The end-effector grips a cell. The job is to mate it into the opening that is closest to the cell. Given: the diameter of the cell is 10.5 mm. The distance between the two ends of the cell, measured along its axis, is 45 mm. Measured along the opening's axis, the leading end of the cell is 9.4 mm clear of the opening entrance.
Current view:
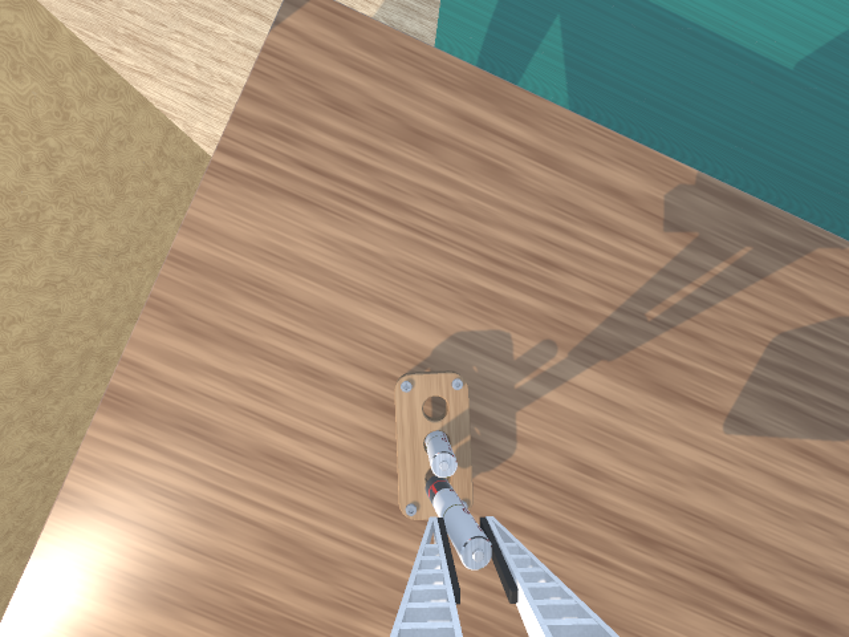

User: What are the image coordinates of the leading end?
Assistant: [436, 486]
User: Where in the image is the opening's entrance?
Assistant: [438, 479]
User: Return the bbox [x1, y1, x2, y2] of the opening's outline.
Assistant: [426, 466, 451, 491]
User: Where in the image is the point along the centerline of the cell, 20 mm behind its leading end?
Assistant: [451, 511]
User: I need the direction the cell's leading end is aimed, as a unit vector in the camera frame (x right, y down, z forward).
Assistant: [-0.20, 0.00, 0.98]
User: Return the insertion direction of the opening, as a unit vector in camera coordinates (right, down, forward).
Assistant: [-0.03, 0.00, 1.00]
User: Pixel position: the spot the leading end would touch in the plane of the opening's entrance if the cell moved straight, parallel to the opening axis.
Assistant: [434, 477]
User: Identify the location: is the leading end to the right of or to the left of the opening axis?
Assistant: Left
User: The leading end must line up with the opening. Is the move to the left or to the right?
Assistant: Right
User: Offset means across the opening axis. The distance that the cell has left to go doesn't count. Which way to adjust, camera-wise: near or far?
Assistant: Far.
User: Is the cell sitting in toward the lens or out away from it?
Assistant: in
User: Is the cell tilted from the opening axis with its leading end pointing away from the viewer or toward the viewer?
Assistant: Toward
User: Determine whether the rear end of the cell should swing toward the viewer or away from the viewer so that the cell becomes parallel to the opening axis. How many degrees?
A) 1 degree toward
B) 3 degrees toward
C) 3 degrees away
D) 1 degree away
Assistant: B
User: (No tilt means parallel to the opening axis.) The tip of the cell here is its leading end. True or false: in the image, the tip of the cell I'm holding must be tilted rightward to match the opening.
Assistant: True
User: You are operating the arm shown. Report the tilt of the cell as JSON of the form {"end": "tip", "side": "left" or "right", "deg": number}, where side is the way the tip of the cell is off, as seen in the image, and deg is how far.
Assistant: {"end": "tip", "side": "left", "deg": 10}
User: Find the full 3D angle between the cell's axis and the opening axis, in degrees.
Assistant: 10
